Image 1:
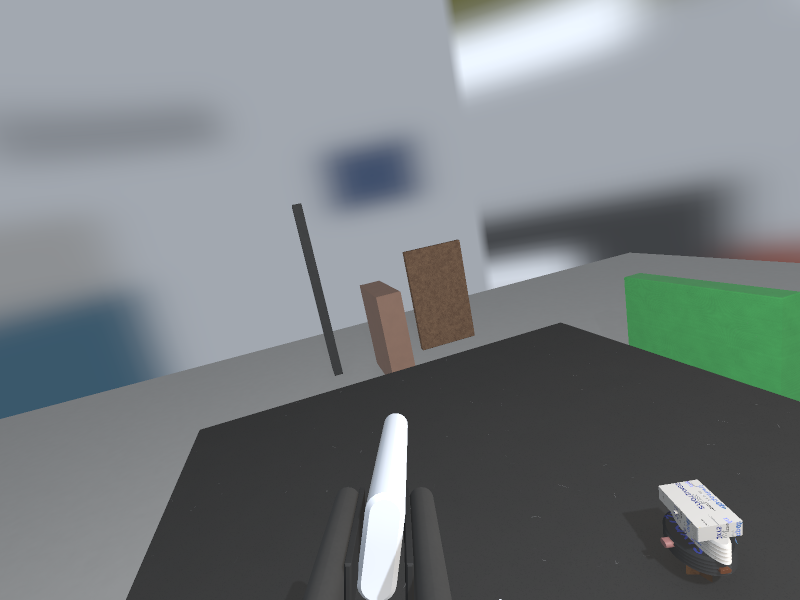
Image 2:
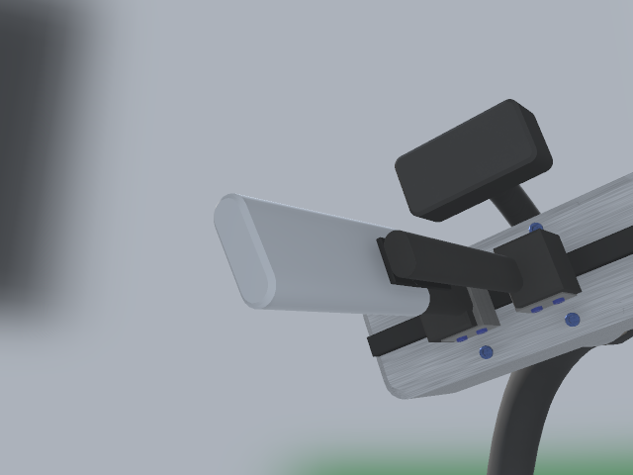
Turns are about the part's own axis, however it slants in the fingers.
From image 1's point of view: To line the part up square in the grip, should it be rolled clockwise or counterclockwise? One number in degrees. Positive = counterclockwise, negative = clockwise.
6.9

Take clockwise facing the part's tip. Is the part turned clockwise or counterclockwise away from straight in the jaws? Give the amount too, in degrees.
counterclockwise, 6.9°

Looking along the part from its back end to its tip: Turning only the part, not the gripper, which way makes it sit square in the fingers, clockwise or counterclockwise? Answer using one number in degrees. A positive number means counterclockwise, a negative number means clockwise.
6.9
